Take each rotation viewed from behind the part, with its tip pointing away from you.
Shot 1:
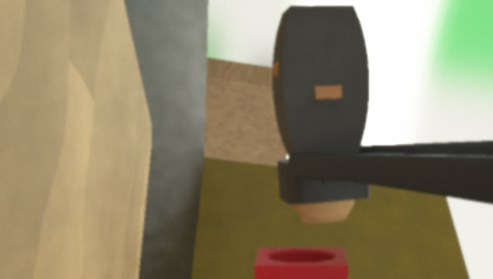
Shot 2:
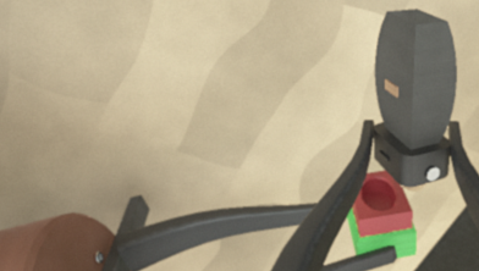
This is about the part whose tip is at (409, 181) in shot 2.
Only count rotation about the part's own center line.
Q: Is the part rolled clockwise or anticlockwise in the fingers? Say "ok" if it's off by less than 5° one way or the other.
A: anticlockwise
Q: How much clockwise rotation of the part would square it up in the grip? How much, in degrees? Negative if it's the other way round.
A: 30.2
